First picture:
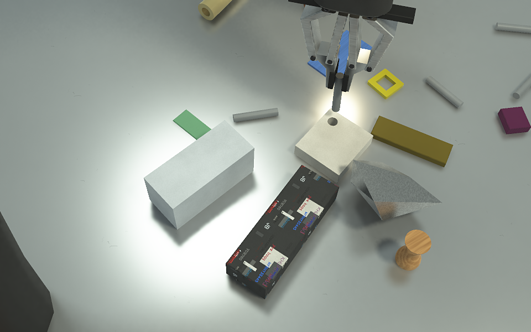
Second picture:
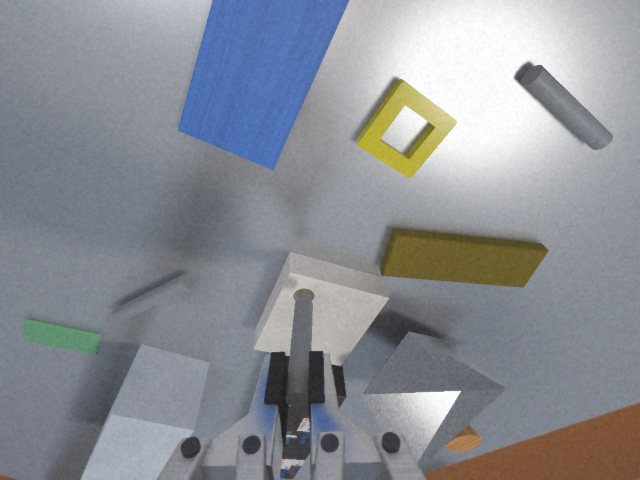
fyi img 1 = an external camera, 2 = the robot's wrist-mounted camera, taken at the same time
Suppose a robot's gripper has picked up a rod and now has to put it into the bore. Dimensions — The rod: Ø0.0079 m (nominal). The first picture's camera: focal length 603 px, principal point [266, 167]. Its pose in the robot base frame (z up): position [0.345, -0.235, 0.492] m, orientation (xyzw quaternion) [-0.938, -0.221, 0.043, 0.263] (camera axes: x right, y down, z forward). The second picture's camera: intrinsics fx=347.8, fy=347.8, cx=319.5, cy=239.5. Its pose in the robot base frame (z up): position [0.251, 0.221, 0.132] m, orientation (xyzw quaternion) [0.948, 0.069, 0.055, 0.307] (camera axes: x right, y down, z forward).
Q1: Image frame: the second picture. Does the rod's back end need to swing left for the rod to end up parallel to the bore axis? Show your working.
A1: Leading end at [303, 304]
30 mm back along its center line: [300, 361]
If it were straight, that would be at [305, 365]
The difference has a component of 5.7 px left
At about 2.78 px/mm, that's 5.7 / 2.78 = 2.1 mm
Its back end leans asin(2.1 / 30) = 4° that way, so its leading end points right
Answer: No
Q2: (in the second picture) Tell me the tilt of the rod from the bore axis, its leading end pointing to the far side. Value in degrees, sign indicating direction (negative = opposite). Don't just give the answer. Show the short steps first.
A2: If it were straight, the rod would be seen about 47° from end-on
It's seen about 42° from end-on
Its back end leans 47 - 42 = 5° to the near side, so its leading end points to the far side
Answer: 5
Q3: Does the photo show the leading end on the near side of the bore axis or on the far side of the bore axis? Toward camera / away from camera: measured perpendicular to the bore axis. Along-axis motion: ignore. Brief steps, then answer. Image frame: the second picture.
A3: The second picture: leading end at [303, 304], bore at [303, 296]
The first picture: leading end at [335, 109], bore at [332, 121]
Let g be the gap along the axis, d the offset away from the second picture's camera, and s the offset to the right in the second picture
s ≈ -0.1 mm
In the second picture it looks 3.6 mm out along the axis: 0.71 g + 0.7 d = 3.6
In the first picture it looks 12.4 mm out along the axis: 0.59 g - 0.81 d - 0.05 s = 12.4
Solving: g = 11.7 mm, d = -6.8 mm
Answer: Near side
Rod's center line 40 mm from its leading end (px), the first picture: [339, 79]
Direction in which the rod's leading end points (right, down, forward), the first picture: [0.01, 0.59, 0.81]
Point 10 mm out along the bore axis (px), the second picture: [304, 312]
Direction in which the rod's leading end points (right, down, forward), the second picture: [0.01, -0.52, 0.85]
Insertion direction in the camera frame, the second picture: [-0.06, -0.59, 0.81]
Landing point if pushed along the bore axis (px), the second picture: [303, 285]
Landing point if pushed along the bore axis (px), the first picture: [334, 116]
